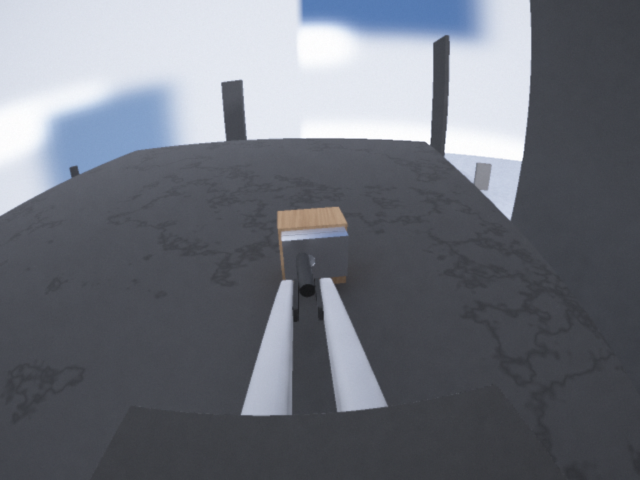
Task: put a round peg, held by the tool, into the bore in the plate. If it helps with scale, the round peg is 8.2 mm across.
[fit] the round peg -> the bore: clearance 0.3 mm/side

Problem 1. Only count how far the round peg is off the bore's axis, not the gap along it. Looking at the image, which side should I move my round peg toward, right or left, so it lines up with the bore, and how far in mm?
Right, 3.0 mm
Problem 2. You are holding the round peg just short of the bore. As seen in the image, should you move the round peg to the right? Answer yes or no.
Yes
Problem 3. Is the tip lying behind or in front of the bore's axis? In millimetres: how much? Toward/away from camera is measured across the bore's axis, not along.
In front, 6.3 mm
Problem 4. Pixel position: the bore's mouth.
[307, 260]
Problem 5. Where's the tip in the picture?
[302, 258]
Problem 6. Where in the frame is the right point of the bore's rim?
[314, 259]
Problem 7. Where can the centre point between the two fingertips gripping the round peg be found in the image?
[306, 284]
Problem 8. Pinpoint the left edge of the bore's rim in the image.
[300, 262]
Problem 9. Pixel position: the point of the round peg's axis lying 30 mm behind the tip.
[307, 289]
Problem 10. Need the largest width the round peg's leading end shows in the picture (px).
14 px
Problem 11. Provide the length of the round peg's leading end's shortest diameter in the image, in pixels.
12 px
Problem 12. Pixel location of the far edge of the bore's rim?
[308, 266]
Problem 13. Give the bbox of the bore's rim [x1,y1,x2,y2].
[300, 254, 315, 267]
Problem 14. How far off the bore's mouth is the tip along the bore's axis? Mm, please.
6.7 mm
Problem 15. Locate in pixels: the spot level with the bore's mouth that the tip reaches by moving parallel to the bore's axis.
[301, 252]
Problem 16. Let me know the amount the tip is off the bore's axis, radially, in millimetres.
7.0 mm
